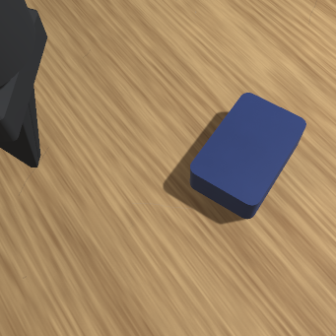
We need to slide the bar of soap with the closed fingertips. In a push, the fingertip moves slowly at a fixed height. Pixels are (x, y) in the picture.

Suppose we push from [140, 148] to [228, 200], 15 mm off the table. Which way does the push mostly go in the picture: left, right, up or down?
right

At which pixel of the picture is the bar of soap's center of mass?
[247, 153]

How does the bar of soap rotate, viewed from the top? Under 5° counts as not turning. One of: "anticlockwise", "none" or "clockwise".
anticlockwise
